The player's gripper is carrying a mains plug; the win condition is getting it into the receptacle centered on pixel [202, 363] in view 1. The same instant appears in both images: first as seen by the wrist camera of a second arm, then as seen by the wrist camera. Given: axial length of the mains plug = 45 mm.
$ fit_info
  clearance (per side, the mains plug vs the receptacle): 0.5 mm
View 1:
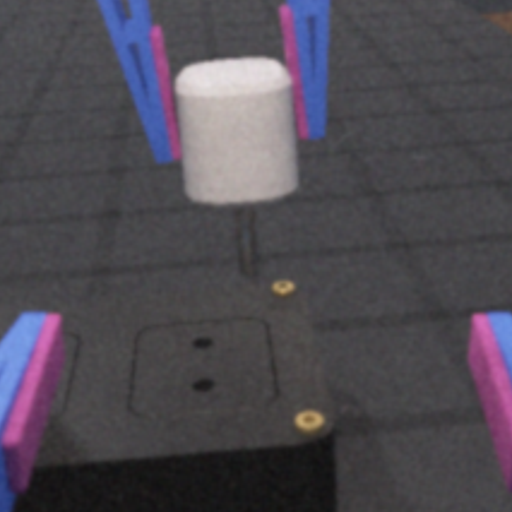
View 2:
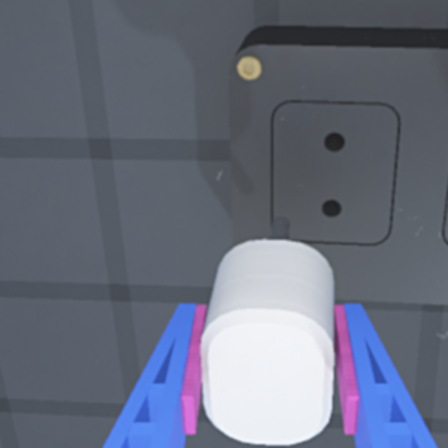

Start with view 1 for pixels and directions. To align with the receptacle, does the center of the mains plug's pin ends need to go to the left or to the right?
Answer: Left
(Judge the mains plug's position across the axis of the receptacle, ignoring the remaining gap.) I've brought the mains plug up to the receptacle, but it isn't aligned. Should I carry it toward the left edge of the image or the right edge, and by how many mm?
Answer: The left edge, 12.1 mm
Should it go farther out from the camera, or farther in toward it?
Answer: Farther in toward the camera, 13.7 mm.
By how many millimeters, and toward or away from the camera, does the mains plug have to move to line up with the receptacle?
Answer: 13.7 mm toward the camera.
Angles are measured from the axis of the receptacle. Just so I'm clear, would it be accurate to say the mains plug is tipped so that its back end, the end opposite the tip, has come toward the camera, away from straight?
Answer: No
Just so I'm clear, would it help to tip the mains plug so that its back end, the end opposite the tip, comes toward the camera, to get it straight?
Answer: Yes
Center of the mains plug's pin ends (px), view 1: (247, 260)
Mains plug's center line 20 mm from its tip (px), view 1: (240, 179)
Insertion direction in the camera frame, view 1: [0.05, 0.94, 0.34]
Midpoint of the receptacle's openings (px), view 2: (333, 176)
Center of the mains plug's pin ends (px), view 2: (281, 255)
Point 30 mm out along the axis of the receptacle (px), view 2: (331, 229)
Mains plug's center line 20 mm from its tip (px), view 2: (275, 305)
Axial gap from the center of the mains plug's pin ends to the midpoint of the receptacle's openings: 18.9 mm
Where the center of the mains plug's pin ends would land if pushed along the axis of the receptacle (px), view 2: (286, 220)
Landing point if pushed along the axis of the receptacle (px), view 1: (251, 330)
